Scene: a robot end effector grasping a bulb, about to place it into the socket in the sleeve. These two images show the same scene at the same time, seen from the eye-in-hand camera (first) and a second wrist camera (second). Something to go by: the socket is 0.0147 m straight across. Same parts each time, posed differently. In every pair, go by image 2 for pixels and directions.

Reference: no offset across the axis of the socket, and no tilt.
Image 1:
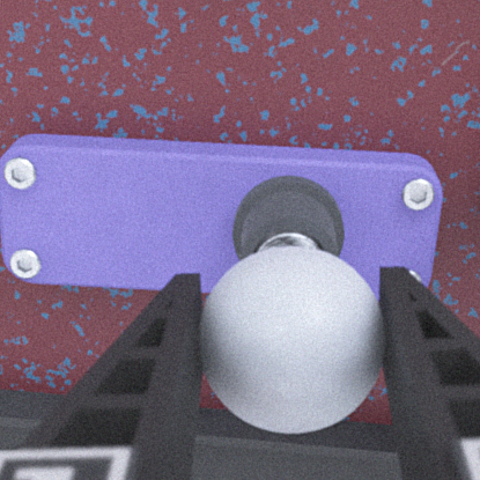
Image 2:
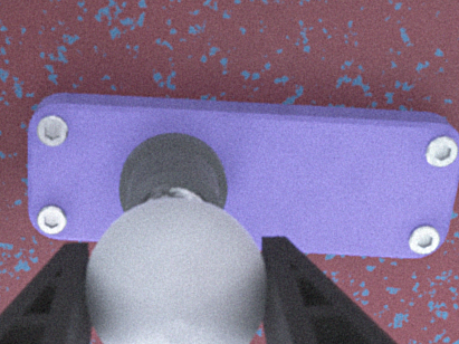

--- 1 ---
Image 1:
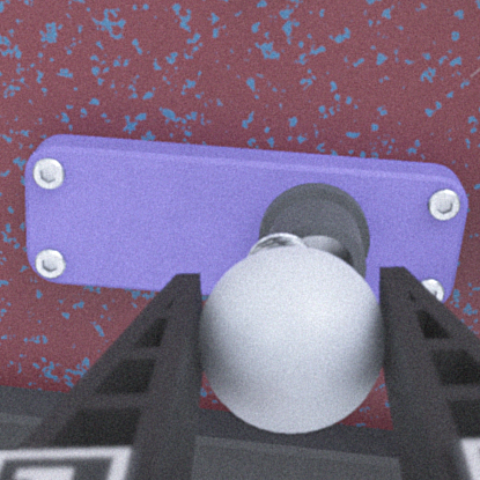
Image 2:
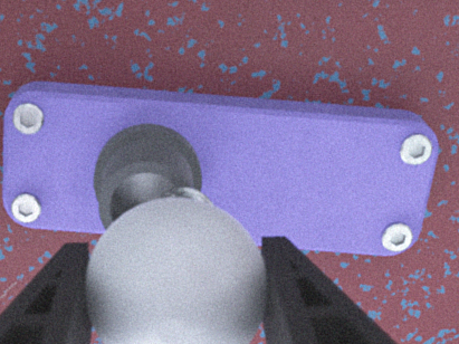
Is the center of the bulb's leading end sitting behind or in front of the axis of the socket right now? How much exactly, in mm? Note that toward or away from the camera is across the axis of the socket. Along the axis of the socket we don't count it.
1.8 mm behind
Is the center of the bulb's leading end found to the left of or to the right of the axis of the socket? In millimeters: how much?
7.1 mm right
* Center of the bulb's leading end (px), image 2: (182, 218)
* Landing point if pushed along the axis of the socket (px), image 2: (182, 216)
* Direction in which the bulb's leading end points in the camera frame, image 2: [0.08, -0.45, 0.89]
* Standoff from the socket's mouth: 1.2 mm
